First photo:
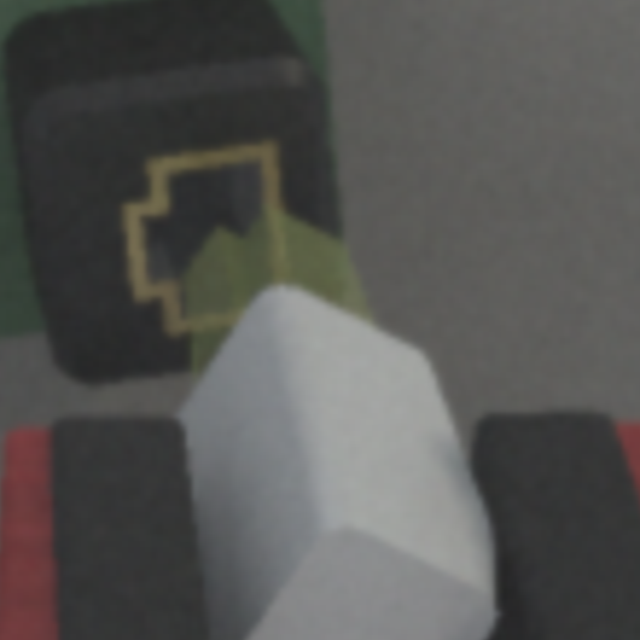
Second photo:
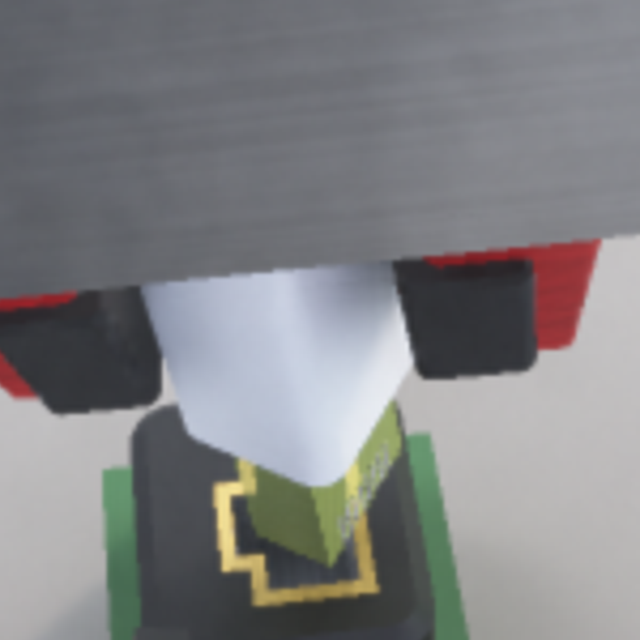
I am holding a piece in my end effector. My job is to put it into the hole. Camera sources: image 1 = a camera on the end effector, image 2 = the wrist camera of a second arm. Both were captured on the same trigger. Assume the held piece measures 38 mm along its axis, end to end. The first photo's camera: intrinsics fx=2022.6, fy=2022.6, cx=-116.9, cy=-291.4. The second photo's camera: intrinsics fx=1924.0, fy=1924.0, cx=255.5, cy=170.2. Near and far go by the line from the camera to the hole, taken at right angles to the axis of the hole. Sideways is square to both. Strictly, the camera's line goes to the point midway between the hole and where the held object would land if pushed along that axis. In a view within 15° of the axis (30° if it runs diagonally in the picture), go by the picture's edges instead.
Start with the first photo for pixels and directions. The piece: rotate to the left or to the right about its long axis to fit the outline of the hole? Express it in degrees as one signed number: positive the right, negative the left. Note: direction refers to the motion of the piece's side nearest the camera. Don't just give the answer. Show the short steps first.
Across its tip, its midline runs from (212, 258) to (316, 312)
Matched to the hole, that would run from (204, 291) to (325, 279)
So it's rolled about 36° to the right
Answer: -36
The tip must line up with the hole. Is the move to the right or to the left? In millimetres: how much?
Left, 1.6 mm
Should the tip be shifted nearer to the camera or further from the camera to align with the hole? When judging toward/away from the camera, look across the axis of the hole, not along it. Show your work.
The first photo: tip at (264, 285), hole at (220, 239)
The second photo: tip at (330, 491), hole at (305, 517)
Let g be the gap along the axis, d the offset away from the first photo's camera, and s the offset to the right in the first photo
s ≈ 1.6 mm
In the first photo it looks 4.2 mm out along the axis: 0.51 g + 0.86 d - 0.01 s = 4.2
In the second photo it looks 1.9 mm out along the axis: 0.51 g - 0.81 d + 0.29 s = 1.9
Solving: g = 5.5 mm, d = 1.7 mm
Answer: Nearer
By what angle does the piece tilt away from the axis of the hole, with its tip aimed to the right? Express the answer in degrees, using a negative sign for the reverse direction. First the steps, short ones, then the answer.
Tip at (264, 285)
30 mm back along its center line: (334, 552)
If it were straight, that would be at (384, 547)
The difference has a component of 47.7 px to the left
At about 17.1 px/mm, that's 47.7 / 17.1 = 2.8 mm
Its back end leans asin(2.8 / 30) = 5° that way, so its tip points to the right
Answer: 5
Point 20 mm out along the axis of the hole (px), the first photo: (285, 387)
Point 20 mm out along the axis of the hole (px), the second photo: (295, 373)
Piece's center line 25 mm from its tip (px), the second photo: (284, 300)
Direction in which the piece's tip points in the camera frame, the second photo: [0.15, 0.64, 0.75]
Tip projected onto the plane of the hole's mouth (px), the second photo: (331, 527)
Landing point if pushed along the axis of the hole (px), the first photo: (248, 249)
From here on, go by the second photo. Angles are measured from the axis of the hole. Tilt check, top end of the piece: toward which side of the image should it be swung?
Right
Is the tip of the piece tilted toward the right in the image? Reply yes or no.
yes
